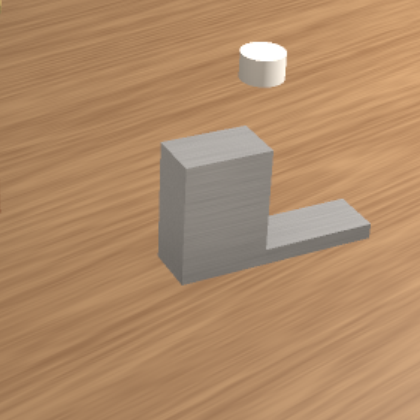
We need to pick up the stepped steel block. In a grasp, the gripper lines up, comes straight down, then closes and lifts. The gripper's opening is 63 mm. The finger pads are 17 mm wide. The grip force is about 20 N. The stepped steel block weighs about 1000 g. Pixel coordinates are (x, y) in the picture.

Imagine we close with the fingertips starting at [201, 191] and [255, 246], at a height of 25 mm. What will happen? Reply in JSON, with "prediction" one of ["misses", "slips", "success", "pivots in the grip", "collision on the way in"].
{"prediction": "success"}
